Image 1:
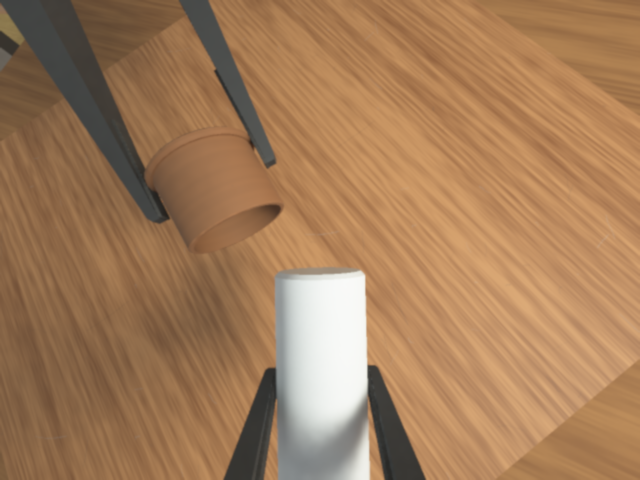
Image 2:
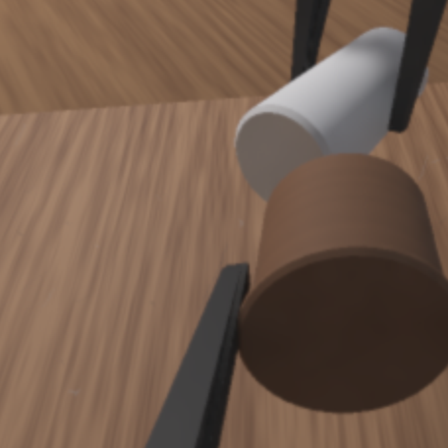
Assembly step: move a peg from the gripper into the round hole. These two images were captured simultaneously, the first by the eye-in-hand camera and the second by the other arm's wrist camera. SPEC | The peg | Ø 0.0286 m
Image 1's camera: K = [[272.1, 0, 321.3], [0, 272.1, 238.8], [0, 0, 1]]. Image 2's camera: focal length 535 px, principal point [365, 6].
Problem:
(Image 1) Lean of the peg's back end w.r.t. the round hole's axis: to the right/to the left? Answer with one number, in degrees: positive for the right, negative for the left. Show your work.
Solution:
Leading end at [319, 270]
50 mm back along its center line: [322, 428]
If it were straight, that would be at [401, 412]
The difference has a component of 77.4 px to the left
At about 3.28 px/mm, that's 77.4 / 3.28 = 23.6 mm
Its back end leans asin(23.6 / 50) = 28° that way, so its leading end points to the right
Answer: -28
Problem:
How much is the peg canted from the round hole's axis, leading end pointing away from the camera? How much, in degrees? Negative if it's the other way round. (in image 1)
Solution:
-8
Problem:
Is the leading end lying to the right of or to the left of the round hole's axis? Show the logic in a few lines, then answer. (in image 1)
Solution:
Leading end at [319, 270], round hole at [240, 229]
Gap along the axis ≈ 23.6 mm
Pushed straight in, it lands at [283, 208]
Its miss has a component of 48.2 px to the right
Scale that way ≈ 3.15 px/mm
Offset = 48.2 / 3.15 = 15.3 mm
Answer: Right
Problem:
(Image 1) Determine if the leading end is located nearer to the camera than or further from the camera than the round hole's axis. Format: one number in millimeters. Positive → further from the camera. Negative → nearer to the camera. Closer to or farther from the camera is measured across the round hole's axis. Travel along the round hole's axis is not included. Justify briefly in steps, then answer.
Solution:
Image 1: leading end at [319, 270], round hole at [240, 229]
Image 2: leading end at [280, 163], round hole at [346, 219]
Let g be the gap along the axis, d the offset away from image 1's camera, and s the offset to the right in image 1
s ≈ 15.3 mm
In image 1 it looks 23.0 mm out along the axis: 0.97 g + 0.26 d - 0.02 s = 23.0
In image 2 it looks 13.4 mm out along the axis: 0.67 g - 0.74 d - 0.05 s = 13.4
Solving: g = 23.5 mm, d = 2.1 mm
Answer: 2.1
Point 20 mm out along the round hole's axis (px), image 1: [271, 285]
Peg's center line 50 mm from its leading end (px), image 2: [368, 84]
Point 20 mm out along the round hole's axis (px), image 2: [343, 156]
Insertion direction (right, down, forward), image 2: [0.06, 0.35, -0.93]
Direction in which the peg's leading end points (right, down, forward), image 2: [-0.43, 0.24, -0.87]
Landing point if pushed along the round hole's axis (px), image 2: [269, 238]
